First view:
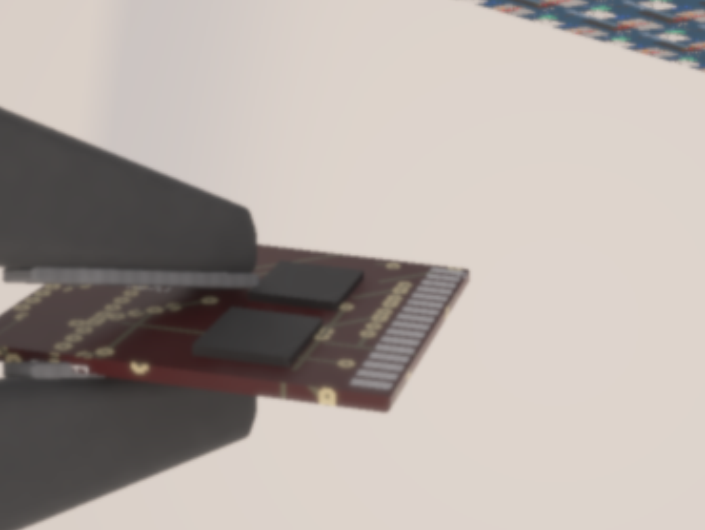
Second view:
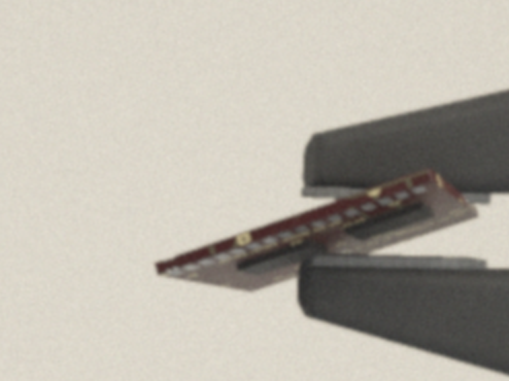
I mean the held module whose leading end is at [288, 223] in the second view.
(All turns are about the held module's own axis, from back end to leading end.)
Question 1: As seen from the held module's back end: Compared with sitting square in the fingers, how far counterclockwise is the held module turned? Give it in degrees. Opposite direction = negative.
-21.5
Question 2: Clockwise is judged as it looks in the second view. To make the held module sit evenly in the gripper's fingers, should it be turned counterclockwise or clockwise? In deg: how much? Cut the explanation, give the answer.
21.5 degrees clockwise
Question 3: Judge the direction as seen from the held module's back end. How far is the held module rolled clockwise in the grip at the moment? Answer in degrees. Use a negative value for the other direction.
21.5
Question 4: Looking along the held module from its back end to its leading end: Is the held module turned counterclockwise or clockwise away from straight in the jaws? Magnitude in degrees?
21.5 degrees clockwise
